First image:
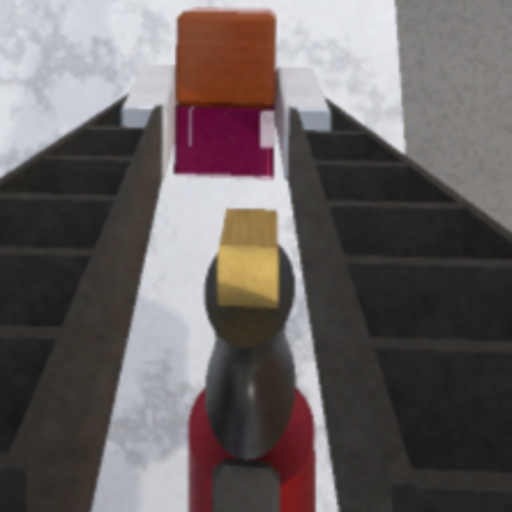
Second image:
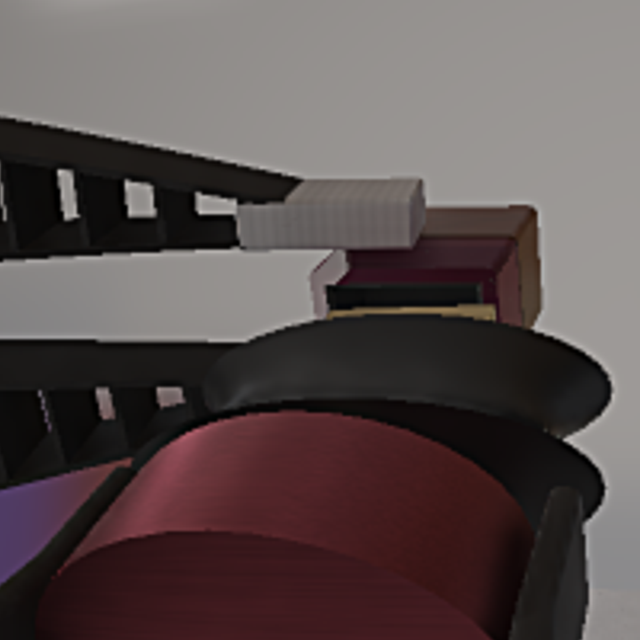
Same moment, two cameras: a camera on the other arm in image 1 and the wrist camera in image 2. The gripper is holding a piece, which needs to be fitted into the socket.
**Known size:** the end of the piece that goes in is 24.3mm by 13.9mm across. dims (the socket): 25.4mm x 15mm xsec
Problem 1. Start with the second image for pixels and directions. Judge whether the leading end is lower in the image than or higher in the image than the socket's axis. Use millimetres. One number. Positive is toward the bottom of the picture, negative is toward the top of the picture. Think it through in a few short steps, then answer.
Leading end at [418, 350], socket at [406, 331]
Gap along the axis ≈ 18.0 mm
Pushed straight in, it lands at [450, 302]
Its miss has a component of 28.5 px toward the top of the picture
Scale that way ≈ 5.66 px/mm
Offset = 28.5 / 5.66 = 5.0 mm
=> -5.0
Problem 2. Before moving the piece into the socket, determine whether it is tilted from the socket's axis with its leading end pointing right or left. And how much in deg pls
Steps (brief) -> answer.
Leading end at [418, 350]
50 mm back along its center line: [319, 550]
If it were straight, that would be at [285, 556]
The difference has a component of 35.6 px right
At about 8.64 px/mm, that's 35.6 / 8.64 = 4.1 mm
Its tail end leans asin(4.1 / 50) = 5° that way, so its leading end points left
=> Left, 5°
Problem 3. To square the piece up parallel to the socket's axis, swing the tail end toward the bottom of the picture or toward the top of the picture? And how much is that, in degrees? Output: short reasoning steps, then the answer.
Leading end at [418, 350]
50 mm back along its center line: [319, 550]
If it were straight, that would be at [285, 556]
The difference has a component of 7.8 px toward the top of the picture
At about 8.13 px/mm, that's 7.8 / 8.13 = 1.0 mm
Its tail end leans asin(1.0 / 50) = 1° that way, so its leading end points toward the bottom of the picture
=> Down, 1°
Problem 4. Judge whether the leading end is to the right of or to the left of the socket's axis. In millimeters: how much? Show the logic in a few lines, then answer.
Leading end at [418, 350], socket at [406, 331]
Gap along the axis ≈ 18.0 mm
Pushed straight in, it lands at [450, 302]
Its miss has a component of 47.4 px right
Scale that way ≈ 5.75 px/mm
Offset = 47.4 / 5.75 = 8.2 mm
=> Right, 8.2 mm
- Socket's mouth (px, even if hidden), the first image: [228, 160]
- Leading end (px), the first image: [249, 226]
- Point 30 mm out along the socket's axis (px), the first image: [225, 287]
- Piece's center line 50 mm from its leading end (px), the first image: [251, 421]
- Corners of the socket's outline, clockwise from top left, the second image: [330, 289], [475, 289], [483, 373], [343, 370]
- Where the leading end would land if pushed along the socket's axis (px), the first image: [250, 153]
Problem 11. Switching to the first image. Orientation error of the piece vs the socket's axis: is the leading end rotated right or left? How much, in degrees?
Left, 1°
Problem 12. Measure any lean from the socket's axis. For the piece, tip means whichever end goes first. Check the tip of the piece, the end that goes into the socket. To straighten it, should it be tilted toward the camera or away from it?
Away from it
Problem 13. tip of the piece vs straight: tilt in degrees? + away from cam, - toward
-5°
